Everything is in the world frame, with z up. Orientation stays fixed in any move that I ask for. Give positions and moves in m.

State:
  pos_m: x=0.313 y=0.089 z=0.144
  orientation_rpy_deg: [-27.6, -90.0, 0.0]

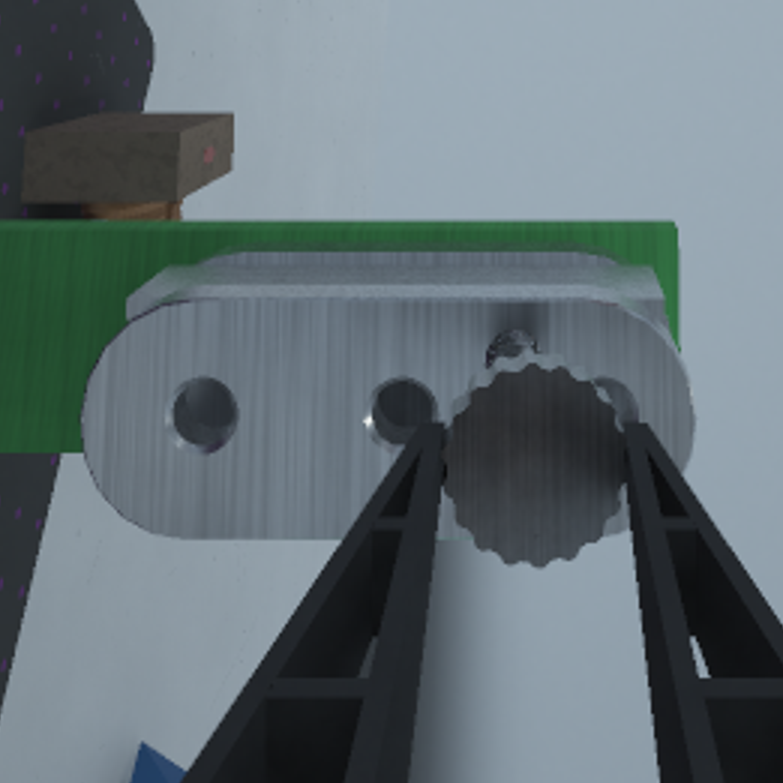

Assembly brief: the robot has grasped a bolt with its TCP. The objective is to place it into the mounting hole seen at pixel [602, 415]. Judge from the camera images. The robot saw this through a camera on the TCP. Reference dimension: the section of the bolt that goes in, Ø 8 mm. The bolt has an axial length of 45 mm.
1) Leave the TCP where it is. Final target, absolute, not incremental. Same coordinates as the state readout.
x=0.313 y=0.089 z=0.144
